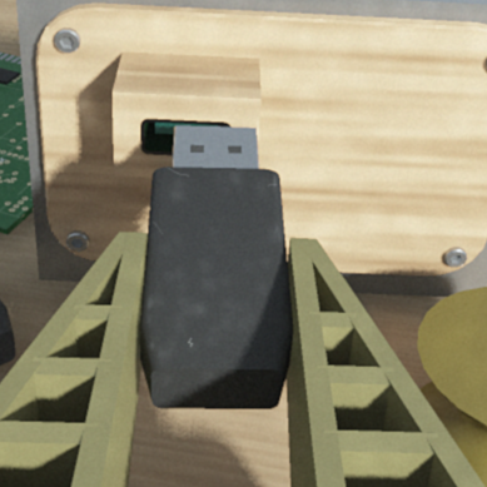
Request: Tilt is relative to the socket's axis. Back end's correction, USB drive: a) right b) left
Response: b
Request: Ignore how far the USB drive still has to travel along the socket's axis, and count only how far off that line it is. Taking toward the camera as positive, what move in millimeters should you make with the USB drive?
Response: -3.8 mm
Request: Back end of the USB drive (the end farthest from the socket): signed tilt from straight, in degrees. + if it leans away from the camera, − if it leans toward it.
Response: 6.0°
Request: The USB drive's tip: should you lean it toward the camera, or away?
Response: away
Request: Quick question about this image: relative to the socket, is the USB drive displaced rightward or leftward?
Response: It's displaced rightward.
